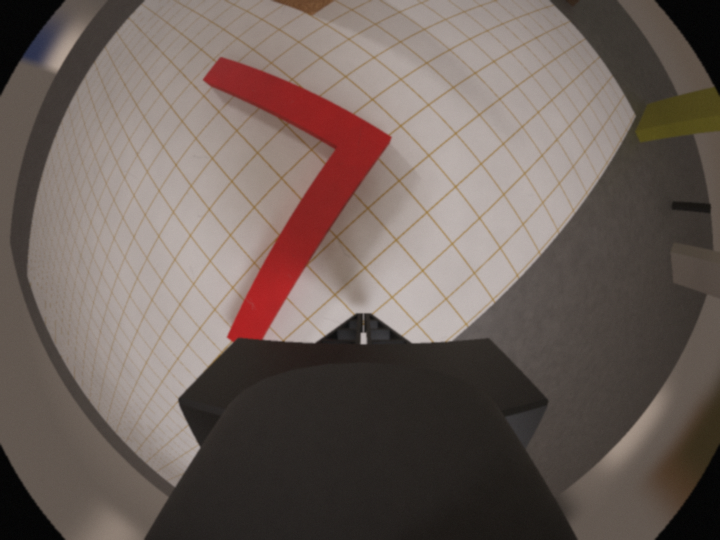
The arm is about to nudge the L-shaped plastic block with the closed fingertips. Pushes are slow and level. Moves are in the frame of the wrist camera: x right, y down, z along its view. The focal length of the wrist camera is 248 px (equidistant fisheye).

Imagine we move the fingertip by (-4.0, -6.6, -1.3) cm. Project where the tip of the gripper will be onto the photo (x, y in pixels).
(297, 207)

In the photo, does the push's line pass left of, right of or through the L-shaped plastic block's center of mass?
Through it

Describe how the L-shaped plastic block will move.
It slides along with almost no turn.

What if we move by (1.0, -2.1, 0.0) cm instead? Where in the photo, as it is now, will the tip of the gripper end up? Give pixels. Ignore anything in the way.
(379, 282)

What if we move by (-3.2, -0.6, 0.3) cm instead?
(313, 306)
